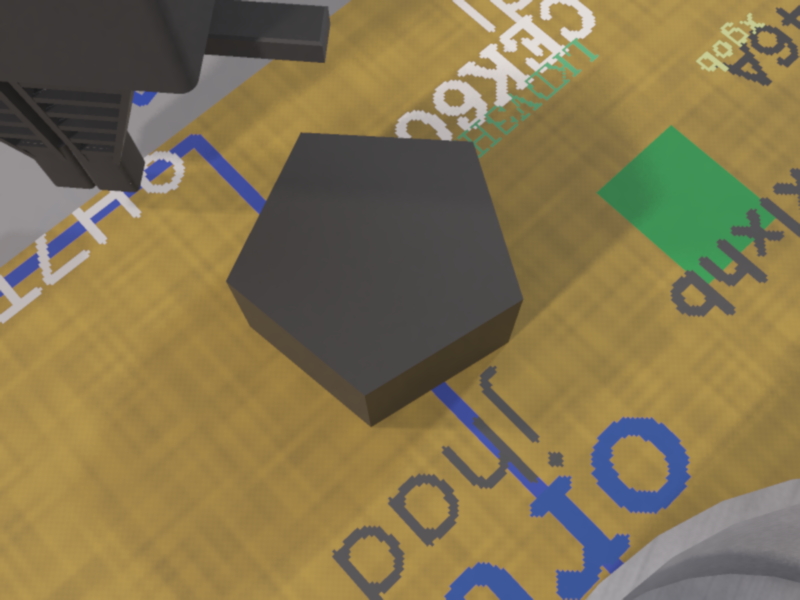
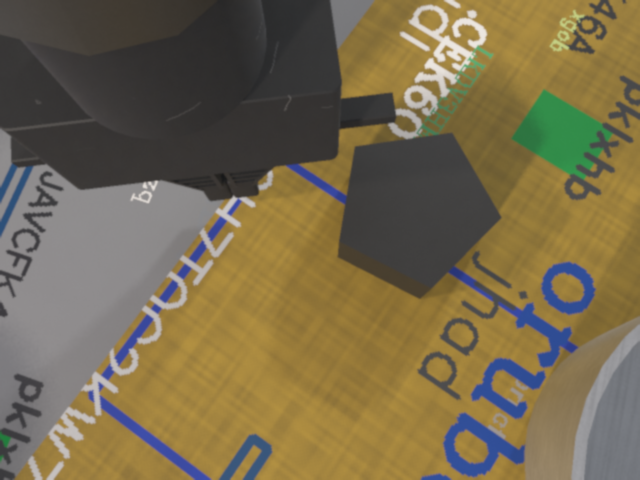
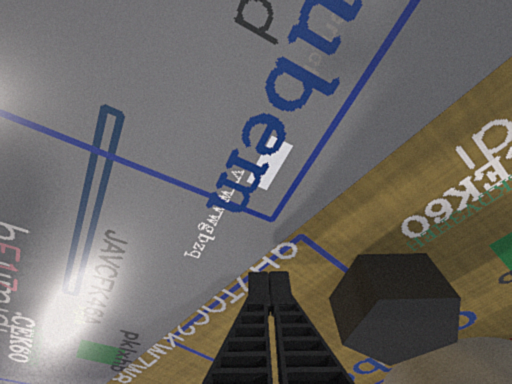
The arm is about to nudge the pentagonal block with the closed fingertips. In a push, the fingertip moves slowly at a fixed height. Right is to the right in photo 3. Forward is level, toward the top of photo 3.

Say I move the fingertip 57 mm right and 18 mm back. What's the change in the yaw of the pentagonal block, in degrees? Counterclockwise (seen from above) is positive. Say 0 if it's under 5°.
0

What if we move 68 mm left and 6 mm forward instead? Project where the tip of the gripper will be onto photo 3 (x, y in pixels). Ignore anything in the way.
[136, 271]

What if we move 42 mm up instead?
[273, 357]

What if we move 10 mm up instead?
[269, 292]
